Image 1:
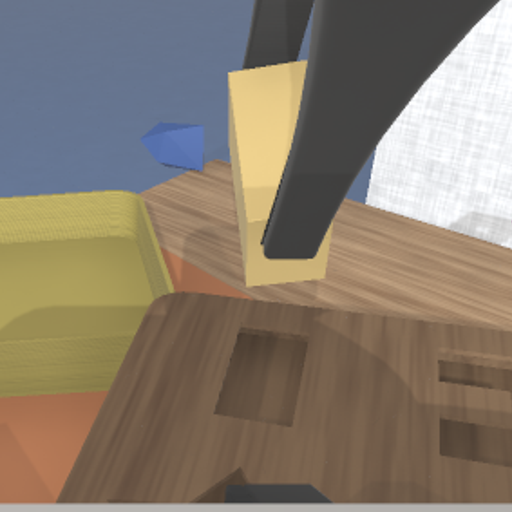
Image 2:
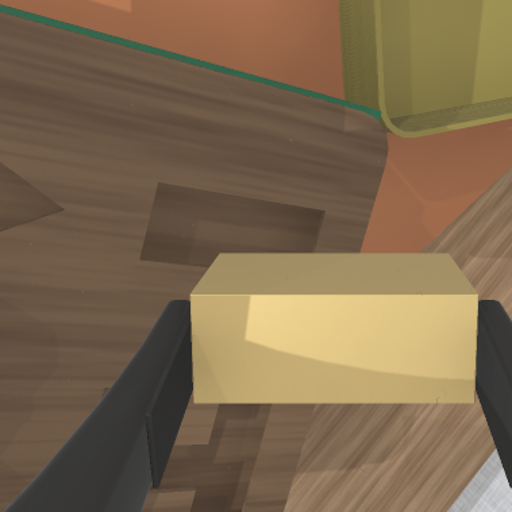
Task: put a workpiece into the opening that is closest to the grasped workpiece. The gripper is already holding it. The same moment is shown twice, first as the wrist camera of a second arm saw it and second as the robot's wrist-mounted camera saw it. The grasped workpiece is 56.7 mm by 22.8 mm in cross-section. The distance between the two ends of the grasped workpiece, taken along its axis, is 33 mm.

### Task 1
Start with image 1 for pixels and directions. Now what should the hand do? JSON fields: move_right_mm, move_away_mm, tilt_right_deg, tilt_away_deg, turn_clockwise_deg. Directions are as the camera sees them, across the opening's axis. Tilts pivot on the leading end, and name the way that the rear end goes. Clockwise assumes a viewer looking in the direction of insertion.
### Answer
{"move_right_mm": 3.7, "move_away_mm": -5.0, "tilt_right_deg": 2, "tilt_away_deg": 28, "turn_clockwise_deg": 16}
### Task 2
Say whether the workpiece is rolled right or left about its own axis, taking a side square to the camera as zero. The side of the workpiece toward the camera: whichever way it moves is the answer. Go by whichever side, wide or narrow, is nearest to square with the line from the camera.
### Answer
Right
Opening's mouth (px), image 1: (264, 370)
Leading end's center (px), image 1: (274, 209)
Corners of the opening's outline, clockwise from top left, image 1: (241, 322), (310, 332), (292, 427), (213, 413)
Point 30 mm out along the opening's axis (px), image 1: (274, 296)
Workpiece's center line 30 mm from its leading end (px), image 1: (277, 143)
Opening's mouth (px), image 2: (238, 233)
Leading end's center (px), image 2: (334, 297)
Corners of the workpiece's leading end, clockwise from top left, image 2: (220, 252), (448, 252), (445, 340), (222, 340)
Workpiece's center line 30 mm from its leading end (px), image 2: (334, 344)
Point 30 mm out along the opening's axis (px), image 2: (271, 267)
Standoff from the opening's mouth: 59.0 mm
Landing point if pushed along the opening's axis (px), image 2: (254, 224)
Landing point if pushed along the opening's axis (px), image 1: (254, 361)
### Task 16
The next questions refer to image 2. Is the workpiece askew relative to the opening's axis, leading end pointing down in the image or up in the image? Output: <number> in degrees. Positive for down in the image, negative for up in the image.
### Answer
8
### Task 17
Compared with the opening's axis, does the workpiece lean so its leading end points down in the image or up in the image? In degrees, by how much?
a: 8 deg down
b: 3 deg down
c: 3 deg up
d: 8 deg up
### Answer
a
